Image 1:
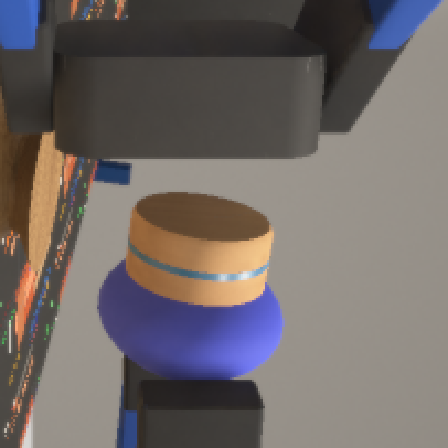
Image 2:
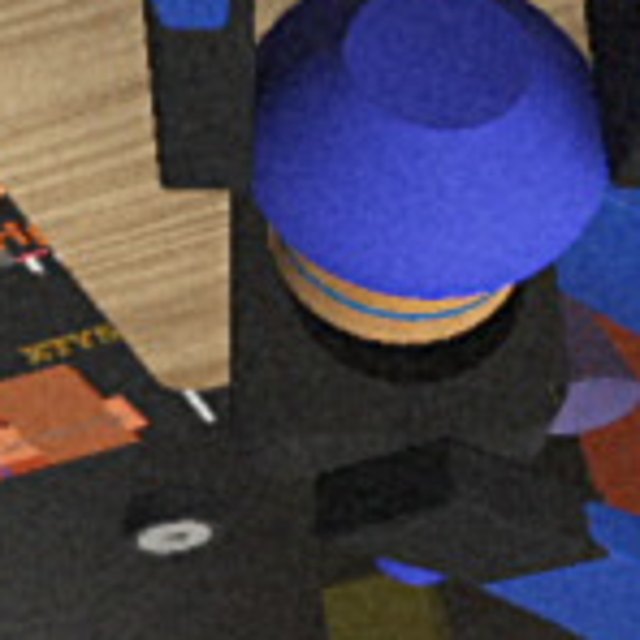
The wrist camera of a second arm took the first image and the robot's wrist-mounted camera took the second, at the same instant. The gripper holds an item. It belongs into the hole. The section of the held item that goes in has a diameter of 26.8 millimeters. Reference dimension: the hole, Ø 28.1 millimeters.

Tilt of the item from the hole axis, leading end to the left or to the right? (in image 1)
Right
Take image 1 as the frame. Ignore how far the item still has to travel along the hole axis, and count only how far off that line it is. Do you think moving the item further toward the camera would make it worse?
No
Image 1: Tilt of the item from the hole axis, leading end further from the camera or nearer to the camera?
Further
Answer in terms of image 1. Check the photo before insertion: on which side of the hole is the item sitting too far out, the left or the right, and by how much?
The right, 3.7 mm
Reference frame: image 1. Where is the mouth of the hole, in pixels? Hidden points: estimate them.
(185, 126)
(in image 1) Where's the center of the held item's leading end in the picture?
(202, 214)
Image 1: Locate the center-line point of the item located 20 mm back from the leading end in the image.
(188, 310)
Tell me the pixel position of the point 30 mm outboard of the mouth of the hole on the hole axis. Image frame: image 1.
(179, 278)
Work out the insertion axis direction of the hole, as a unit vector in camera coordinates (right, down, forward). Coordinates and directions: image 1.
[0.00, -0.96, -0.29]
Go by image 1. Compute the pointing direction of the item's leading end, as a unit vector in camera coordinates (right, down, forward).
[0.09, -0.96, -0.25]
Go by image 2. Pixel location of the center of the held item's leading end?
(394, 235)
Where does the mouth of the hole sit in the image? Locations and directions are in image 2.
(405, 272)
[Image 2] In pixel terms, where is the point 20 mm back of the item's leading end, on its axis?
(421, 124)
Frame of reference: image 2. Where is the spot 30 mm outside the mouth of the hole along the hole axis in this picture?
(435, 145)
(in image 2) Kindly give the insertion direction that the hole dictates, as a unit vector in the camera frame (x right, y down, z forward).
[0.00, 0.50, 0.87]
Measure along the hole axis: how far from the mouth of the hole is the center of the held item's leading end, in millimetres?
18.4 mm
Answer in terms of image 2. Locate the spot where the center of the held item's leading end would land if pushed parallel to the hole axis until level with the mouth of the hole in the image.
(379, 306)
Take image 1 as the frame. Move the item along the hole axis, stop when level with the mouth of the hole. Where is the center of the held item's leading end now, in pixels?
(207, 121)
